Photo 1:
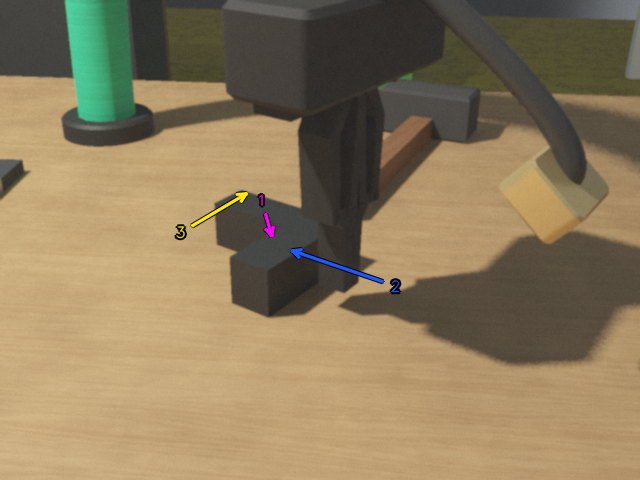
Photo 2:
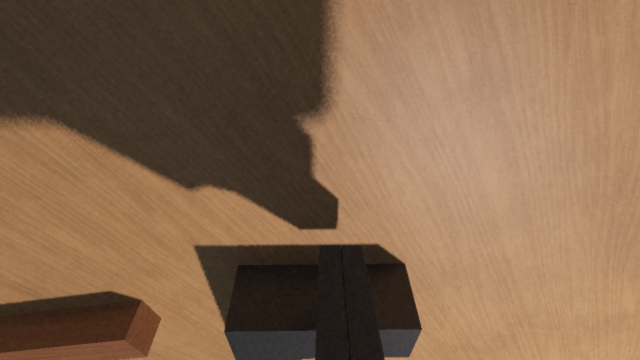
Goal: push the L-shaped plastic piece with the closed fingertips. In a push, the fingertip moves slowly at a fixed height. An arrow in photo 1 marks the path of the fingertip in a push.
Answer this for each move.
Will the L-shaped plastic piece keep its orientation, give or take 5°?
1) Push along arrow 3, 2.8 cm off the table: No.
